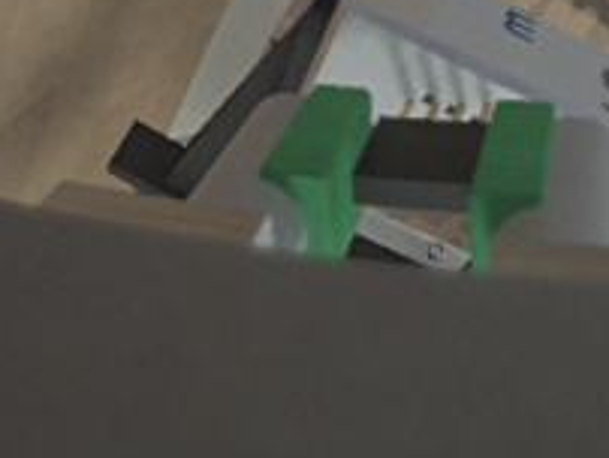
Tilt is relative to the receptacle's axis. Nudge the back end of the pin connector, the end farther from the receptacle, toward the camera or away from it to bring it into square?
Away from it
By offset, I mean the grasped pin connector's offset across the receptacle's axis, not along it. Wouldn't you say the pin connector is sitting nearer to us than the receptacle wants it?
Yes
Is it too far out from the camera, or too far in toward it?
Too far in toward the camera, 1.2 mm.
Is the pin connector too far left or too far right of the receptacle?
left
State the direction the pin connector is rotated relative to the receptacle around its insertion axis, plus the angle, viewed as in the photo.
counterclockwise, 26°
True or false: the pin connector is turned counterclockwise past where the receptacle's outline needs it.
True
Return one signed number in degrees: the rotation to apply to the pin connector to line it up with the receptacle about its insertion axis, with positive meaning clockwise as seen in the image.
26
